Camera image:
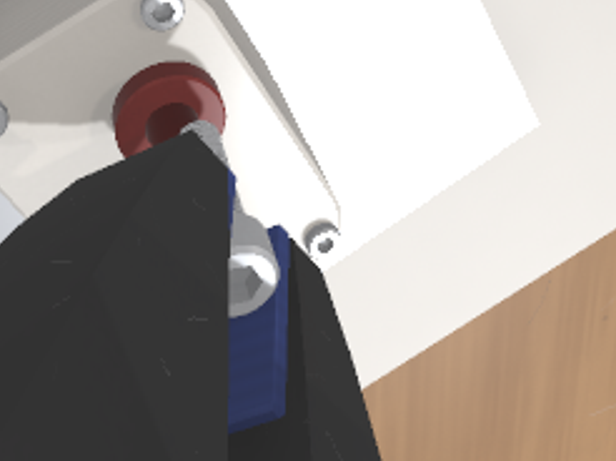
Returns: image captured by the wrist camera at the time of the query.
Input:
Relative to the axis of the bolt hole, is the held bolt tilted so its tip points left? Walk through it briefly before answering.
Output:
Tip at [198, 138]
20 mm back along its center line: [226, 240]
If it were straight, that would be at [232, 242]
The difference has a component of 5.1 px left
At about 8.9 px/mm, that's 5.1 / 8.9 = 0.6 mm
Its rear end leans asin(0.6 / 20) = 2° that way, so its tip points right
Answer: no

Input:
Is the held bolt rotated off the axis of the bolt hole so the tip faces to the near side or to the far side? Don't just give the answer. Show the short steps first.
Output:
If it were straight, the held bolt would be seen about 37° from end-on
It's seen about 36° from end-on
Its rear end leans 37 - 36 = 1° to the near side, so its tip points to the far side
Answer: far side

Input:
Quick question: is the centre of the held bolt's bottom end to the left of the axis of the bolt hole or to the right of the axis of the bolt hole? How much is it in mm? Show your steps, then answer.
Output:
Tip at [198, 138], bolt hole at [172, 126]
Gap along the axis ≈ 3.0 mm
Pushed straight in, it lands at [194, 125]
Its miss has a component of 21.3 px right
Scale that way ≈ 7.34 px/mm
Offset = 21.3 / 7.34 = 2.9 mm
Answer: 2.9 mm right

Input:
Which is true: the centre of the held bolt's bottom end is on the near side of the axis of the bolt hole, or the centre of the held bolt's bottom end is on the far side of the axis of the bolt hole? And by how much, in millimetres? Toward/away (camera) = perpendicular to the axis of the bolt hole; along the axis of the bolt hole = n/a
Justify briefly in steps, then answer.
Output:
Tip at [198, 138], bolt hole at [172, 126]
Gap along the axis ≈ 3.0 mm
Pushed straight in, it lands at [194, 125]
Its miss has a component of 6.7 px to the far side
Scale that way ≈ 5.98 px/mm
Offset = 6.7 / 5.98 = 1.1 mm
Answer: 1.1 mm to the far side

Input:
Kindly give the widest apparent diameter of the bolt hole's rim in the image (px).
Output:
56

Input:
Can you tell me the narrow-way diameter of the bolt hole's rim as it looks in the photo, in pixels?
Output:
45

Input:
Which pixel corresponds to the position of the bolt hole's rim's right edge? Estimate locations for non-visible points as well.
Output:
[198, 117]

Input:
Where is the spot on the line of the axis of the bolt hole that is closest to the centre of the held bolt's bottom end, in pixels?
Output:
[175, 139]
